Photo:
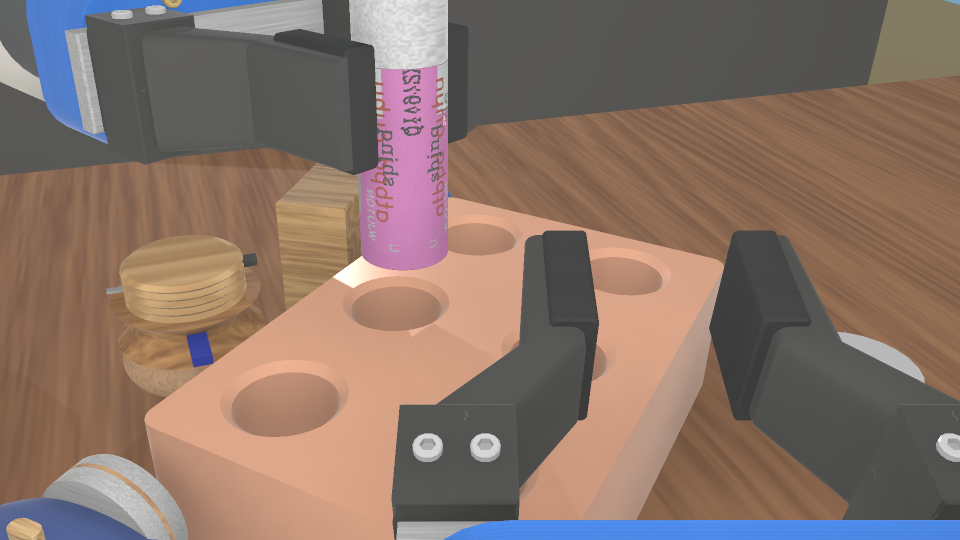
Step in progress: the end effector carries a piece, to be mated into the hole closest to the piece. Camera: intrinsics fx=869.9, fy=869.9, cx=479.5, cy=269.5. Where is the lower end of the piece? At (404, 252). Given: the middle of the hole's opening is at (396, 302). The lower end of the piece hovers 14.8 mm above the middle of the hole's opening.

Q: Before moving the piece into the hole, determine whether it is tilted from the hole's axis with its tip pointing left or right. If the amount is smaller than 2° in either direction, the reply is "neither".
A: neither

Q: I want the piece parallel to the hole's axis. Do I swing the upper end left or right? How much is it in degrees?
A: 0°

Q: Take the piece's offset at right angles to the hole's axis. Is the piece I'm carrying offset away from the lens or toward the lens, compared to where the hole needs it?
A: It's offset toward the lens.

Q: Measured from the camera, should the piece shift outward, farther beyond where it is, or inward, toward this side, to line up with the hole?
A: Outward

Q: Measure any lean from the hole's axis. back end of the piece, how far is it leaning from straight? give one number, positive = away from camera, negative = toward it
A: +2°

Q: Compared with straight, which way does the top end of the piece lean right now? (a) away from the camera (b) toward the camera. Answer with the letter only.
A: a

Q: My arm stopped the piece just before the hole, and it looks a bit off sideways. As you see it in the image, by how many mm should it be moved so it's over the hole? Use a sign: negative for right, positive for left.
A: +2 mm
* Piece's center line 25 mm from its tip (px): (402, 154)
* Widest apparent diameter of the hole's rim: 90 px
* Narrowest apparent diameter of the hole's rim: 46 px
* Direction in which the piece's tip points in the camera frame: [-0.02, 0.89, 0.45]
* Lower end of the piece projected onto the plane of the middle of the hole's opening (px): (405, 304)
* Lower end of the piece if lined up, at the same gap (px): (394, 250)
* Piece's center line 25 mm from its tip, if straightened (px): (402, 155)
